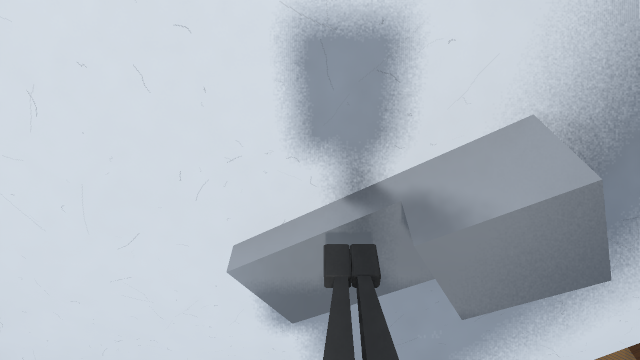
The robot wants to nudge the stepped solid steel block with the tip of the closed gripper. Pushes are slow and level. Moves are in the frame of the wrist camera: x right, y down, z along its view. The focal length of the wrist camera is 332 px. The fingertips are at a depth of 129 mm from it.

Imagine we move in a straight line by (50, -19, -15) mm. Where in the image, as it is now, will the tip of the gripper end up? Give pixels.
(500, 204)

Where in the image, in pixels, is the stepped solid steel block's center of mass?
(423, 240)

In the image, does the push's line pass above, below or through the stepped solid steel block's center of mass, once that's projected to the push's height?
Above it

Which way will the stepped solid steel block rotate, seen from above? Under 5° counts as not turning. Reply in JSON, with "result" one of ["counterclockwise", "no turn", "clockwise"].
{"result": "clockwise"}

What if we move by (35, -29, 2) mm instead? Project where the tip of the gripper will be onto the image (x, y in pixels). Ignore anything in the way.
(437, 175)

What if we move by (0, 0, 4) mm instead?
(348, 247)

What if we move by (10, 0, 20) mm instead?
(368, 240)
